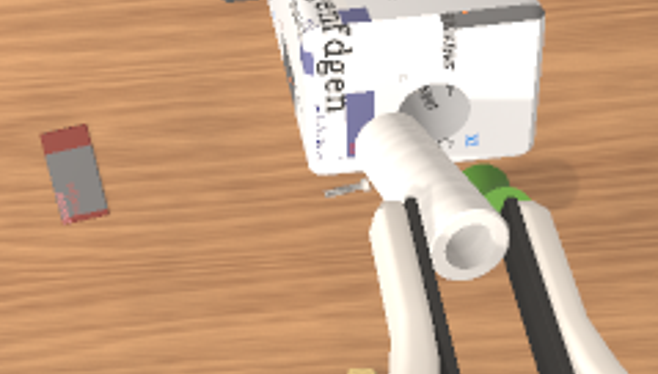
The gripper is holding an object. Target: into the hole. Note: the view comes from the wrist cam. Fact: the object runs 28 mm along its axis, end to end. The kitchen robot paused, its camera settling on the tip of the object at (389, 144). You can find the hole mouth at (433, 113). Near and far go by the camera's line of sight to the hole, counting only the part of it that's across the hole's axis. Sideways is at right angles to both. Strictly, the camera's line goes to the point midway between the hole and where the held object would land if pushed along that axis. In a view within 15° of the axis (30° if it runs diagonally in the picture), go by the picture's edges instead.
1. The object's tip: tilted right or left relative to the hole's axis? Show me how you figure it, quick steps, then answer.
Tip at (389, 144)
20 mm back along its center line: (444, 214)
If it were straight, that would be at (420, 230)
The difference has a component of 28.6 px right
At about 7.28 px/mm, that's 28.6 / 7.28 = 3.9 mm
Its rear end leans asin(3.9 / 20) = 11° that way, so its tip points left
Answer: left
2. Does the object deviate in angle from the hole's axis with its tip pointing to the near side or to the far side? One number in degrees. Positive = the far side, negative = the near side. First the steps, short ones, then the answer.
If it were straight, the object would be seen about 40° from end-on
It's seen about 37° from end-on
Its rear end leans 40 - 37 = 3° to the near side, so its tip points to the far side
Answer: 3
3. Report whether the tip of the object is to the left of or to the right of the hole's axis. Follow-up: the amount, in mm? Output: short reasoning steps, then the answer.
Tip at (389, 144), hole at (433, 113)
Gap along the axis ≈ 5.7 mm
Pushed straight in, it lands at (381, 122)
Its miss has a component of 52.3 px left
Scale that way ≈ 6.34 px/mm
Offset = 52.3 / 6.34 = 8.2 mm
Answer: left, 8.2 mm
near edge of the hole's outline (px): (423, 86)
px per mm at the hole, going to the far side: 4.9
